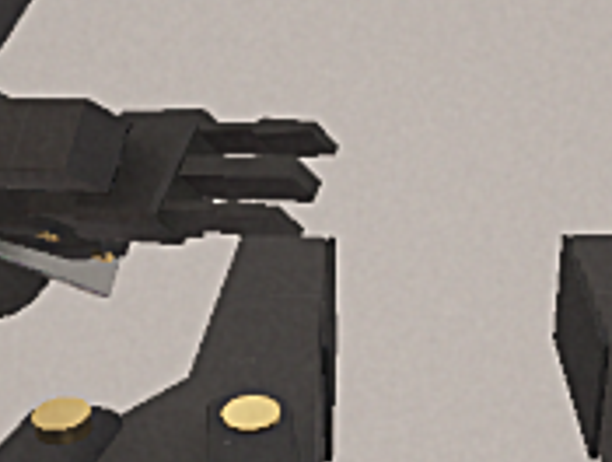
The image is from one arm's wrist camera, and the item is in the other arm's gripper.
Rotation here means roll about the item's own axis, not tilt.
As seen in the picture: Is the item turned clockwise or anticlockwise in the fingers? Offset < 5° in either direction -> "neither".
Clockwise
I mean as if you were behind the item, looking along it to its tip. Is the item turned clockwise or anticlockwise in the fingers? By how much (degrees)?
12° anticlockwise
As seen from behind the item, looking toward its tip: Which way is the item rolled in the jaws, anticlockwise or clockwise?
Anticlockwise
